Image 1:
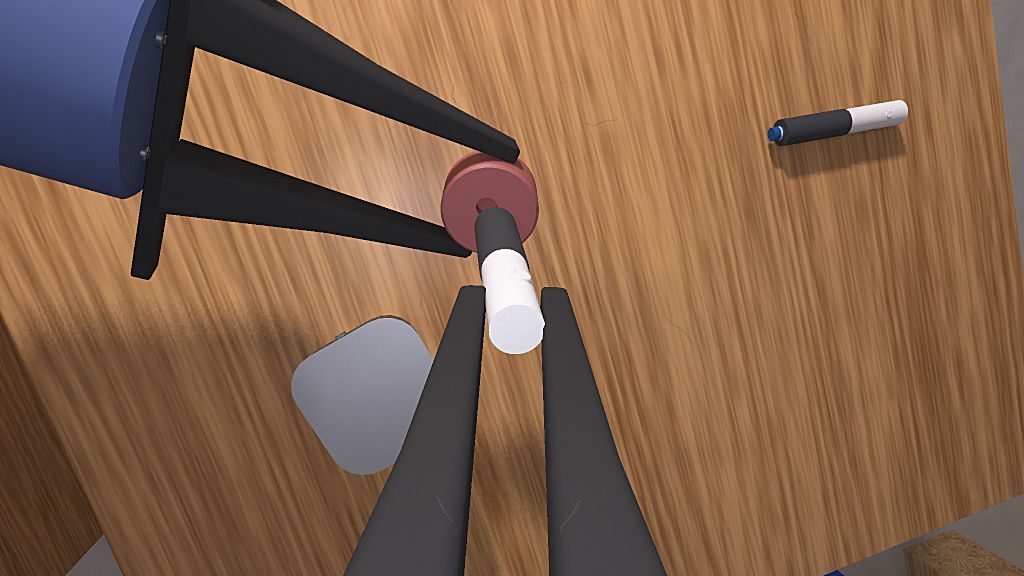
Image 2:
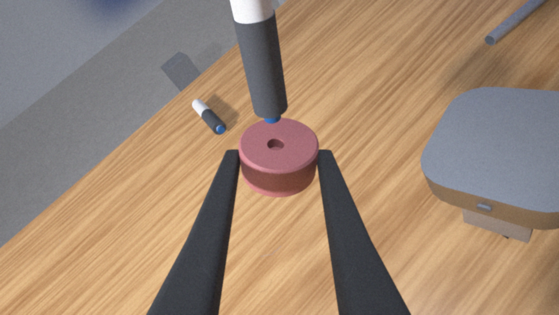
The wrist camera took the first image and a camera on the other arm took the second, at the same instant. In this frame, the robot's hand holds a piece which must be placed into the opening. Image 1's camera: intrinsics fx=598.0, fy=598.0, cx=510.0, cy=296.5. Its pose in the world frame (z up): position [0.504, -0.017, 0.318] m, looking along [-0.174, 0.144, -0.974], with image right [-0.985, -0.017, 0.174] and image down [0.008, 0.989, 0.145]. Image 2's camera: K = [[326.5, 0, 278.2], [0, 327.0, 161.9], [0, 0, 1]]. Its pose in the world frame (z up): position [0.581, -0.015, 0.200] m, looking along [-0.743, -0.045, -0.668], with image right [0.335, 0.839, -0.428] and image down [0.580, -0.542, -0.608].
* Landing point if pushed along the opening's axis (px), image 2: (273, 140)
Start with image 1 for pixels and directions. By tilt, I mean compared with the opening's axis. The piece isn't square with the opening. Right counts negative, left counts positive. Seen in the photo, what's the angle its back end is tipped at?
-4°
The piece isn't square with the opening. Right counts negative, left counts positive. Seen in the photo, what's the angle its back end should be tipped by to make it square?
4°
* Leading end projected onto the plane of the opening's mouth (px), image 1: (494, 207)
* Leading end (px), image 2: (272, 118)
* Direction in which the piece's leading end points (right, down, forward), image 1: [-0.09, -0.43, 0.90]
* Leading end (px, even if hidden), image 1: (494, 222)
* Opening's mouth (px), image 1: (486, 207)
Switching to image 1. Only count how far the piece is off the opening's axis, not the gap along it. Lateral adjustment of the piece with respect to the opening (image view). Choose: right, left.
Left
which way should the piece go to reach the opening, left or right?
left
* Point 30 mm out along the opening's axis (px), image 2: (275, 81)
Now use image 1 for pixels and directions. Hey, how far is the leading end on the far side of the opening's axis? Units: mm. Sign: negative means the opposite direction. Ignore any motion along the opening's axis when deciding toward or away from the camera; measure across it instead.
-0.2
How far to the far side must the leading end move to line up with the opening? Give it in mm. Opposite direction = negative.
0.2
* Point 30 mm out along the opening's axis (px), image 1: (484, 248)
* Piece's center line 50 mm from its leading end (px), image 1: (508, 287)
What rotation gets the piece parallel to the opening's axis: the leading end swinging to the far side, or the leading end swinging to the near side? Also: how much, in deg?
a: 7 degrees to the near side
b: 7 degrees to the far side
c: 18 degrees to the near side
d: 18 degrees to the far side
a
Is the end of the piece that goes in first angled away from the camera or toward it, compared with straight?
away
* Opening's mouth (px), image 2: (275, 144)
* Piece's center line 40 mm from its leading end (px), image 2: (253, 14)
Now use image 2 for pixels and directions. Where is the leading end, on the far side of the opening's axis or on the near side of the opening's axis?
Far side
